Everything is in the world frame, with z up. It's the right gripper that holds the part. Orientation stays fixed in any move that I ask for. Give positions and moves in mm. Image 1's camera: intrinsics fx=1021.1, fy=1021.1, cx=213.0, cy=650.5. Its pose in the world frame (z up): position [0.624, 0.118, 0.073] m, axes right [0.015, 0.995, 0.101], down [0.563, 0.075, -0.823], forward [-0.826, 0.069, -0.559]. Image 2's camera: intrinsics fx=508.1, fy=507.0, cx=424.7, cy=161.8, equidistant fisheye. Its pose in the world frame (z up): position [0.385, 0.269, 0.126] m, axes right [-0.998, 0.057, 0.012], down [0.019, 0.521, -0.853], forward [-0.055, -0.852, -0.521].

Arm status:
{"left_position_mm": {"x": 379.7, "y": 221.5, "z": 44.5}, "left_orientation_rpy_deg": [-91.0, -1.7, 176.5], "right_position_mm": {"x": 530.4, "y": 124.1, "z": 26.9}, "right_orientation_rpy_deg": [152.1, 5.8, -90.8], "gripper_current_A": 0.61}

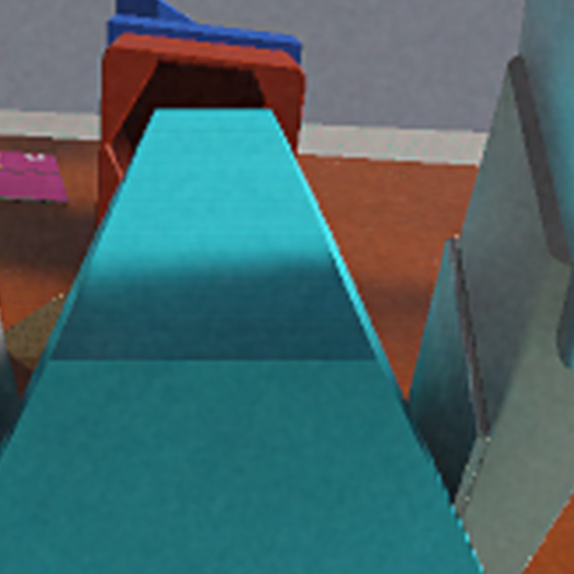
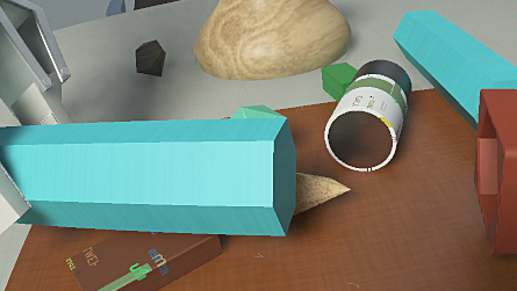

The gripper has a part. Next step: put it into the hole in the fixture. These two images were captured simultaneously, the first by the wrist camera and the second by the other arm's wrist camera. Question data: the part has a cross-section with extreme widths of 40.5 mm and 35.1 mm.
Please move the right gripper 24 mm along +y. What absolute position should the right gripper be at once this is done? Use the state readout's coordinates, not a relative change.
{"x": 530.4, "y": 148.1, "z": 26.9}
